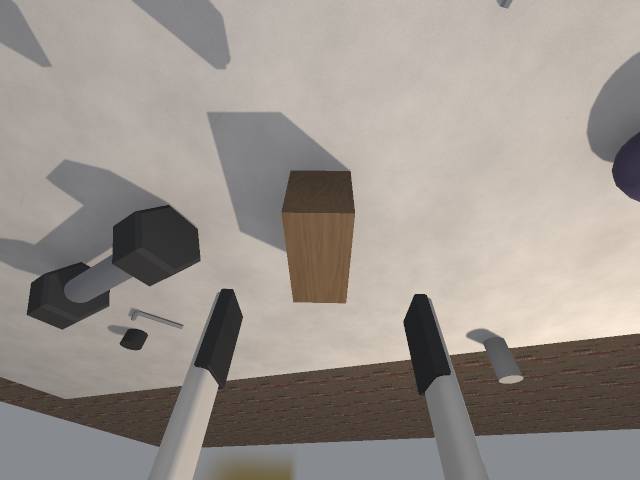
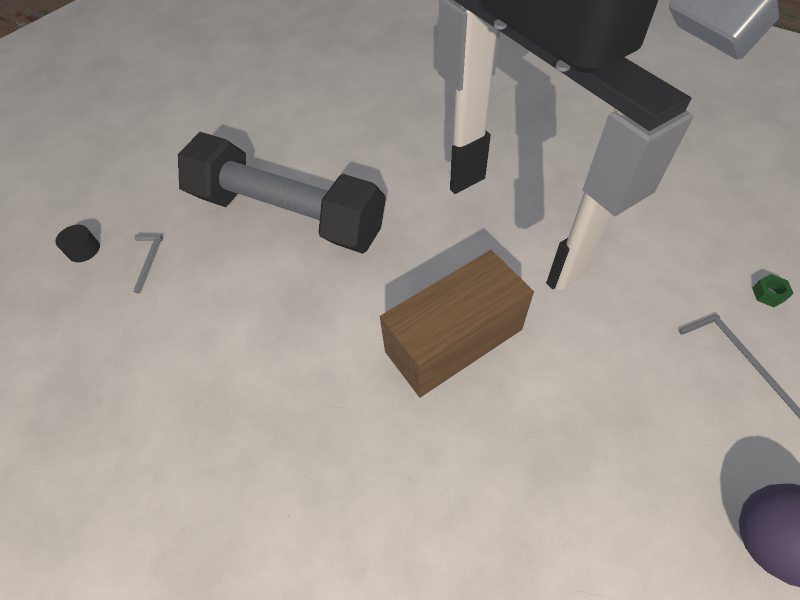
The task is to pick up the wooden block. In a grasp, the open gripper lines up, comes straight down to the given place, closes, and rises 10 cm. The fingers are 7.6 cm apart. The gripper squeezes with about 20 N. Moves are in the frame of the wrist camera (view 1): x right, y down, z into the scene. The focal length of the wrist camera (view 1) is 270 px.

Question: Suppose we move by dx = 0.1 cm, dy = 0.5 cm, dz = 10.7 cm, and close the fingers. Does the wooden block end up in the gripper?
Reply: Yes.

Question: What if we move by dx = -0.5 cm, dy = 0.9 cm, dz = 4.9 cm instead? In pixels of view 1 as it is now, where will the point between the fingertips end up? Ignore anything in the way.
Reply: (314, 301)

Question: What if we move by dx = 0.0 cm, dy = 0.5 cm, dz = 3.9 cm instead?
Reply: (322, 298)

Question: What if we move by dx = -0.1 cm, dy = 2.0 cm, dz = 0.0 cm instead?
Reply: (321, 350)

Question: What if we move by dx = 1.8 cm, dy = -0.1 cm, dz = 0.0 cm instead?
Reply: (363, 302)

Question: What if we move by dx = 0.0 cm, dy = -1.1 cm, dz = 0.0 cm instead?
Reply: (323, 282)

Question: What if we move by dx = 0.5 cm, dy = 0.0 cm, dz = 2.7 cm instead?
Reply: (332, 294)

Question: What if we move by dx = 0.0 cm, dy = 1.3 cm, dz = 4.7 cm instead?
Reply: (322, 307)

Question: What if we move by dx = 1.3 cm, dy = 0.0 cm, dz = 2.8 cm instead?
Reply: (346, 293)
